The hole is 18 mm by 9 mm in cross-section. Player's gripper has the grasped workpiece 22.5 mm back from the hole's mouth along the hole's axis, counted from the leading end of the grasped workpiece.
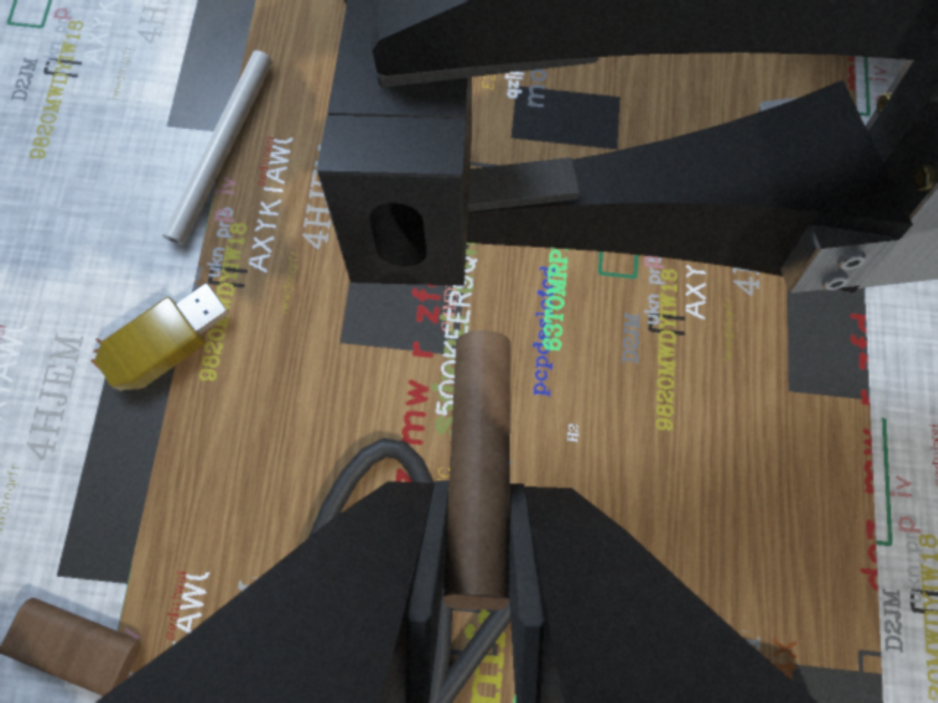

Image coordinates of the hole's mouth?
[399, 236]
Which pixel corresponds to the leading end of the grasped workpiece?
[482, 356]
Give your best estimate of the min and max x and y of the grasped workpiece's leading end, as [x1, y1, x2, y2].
[455, 330, 510, 379]
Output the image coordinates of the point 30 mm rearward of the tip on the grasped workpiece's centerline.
[477, 555]
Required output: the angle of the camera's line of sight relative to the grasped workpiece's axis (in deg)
64 deg
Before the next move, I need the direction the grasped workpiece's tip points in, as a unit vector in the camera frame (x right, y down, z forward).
[0.03, -0.89, 0.45]
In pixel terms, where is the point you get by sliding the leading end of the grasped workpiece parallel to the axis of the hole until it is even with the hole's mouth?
[486, 238]
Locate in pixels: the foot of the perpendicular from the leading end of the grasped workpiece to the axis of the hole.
[387, 354]
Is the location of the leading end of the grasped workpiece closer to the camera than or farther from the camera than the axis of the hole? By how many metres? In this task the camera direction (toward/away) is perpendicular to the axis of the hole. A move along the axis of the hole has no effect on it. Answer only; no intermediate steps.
closer, 0.0013 m
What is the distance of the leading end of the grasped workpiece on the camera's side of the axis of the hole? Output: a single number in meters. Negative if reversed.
+0.0013
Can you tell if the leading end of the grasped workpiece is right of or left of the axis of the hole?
right
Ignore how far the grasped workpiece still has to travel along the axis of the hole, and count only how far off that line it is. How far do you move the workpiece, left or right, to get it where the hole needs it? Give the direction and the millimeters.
14.9 mm left
